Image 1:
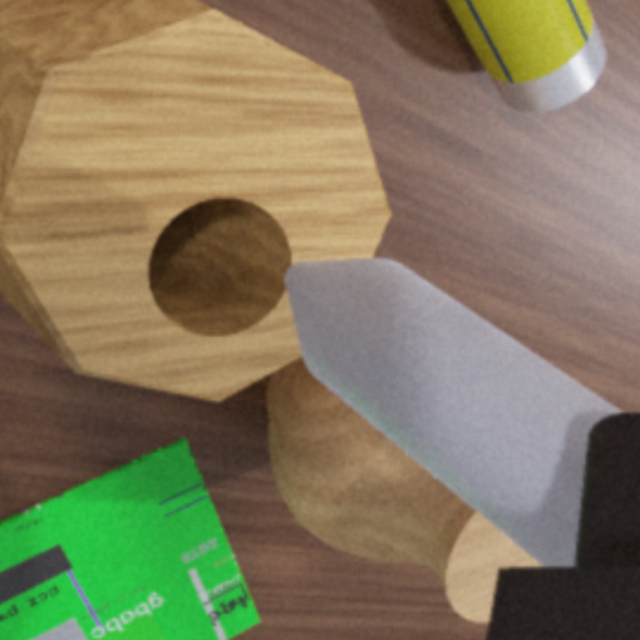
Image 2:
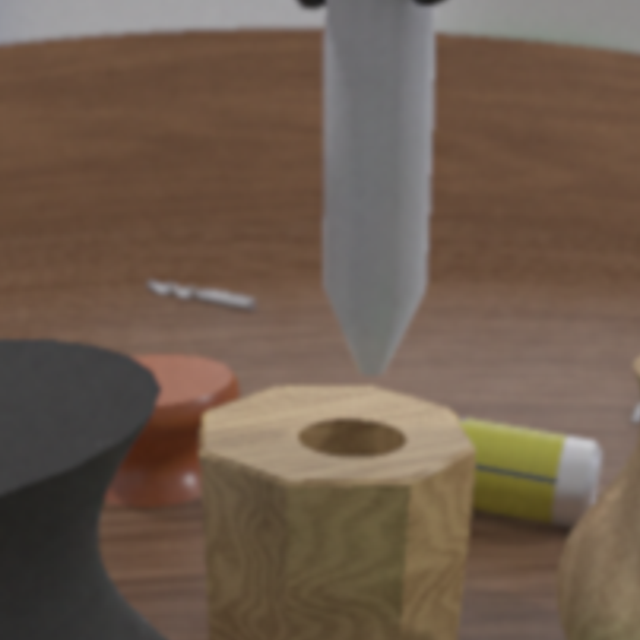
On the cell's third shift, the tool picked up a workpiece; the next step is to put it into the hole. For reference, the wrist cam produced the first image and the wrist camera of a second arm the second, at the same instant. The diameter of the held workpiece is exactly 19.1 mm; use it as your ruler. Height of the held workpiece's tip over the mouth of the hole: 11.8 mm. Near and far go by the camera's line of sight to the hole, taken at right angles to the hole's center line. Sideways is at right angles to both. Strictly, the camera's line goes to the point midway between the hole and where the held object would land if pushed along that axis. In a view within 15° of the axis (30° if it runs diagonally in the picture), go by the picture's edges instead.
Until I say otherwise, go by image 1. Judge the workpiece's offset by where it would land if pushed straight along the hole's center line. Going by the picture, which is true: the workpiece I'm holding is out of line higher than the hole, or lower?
higher
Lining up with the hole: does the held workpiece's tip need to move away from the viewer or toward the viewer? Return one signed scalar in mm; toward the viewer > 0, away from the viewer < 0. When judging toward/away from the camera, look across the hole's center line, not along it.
+2.3
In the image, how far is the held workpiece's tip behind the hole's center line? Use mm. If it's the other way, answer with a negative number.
+2.3
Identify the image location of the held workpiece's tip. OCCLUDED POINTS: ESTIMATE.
[300, 277]
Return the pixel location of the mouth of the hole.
[223, 269]
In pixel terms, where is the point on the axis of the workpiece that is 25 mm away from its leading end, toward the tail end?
[398, 350]
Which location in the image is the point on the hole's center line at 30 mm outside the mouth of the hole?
[330, 355]
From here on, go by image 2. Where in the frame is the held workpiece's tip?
[371, 371]
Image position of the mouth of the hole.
[352, 437]
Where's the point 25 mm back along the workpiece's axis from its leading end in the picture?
[375, 245]
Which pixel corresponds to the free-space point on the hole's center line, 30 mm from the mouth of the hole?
[356, 286]
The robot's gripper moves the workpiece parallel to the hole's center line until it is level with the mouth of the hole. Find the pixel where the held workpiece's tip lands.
[369, 428]
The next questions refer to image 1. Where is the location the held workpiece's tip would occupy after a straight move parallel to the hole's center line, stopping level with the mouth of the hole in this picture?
[260, 247]
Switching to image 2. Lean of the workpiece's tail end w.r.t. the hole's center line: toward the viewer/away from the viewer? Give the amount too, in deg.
0°
